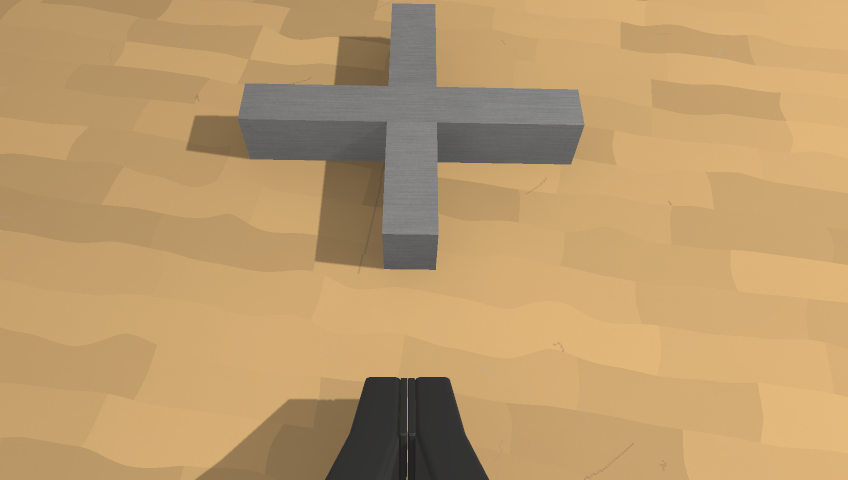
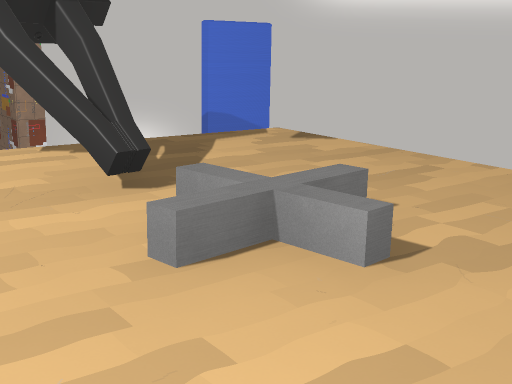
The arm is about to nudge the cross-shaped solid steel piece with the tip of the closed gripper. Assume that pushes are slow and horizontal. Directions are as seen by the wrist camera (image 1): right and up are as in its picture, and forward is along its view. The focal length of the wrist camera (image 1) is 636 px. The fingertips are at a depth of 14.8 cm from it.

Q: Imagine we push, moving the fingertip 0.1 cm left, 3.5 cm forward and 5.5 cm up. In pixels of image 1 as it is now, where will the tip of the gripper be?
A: [408, 183]

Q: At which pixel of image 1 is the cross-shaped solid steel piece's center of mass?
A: [412, 124]

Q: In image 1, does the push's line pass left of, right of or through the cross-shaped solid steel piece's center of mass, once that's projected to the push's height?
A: Through it

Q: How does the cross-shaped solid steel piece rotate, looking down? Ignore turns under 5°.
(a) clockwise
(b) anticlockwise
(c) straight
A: c

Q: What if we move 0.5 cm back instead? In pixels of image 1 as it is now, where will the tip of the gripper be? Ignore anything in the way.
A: [407, 409]

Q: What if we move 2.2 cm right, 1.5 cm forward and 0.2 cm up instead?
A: [495, 384]
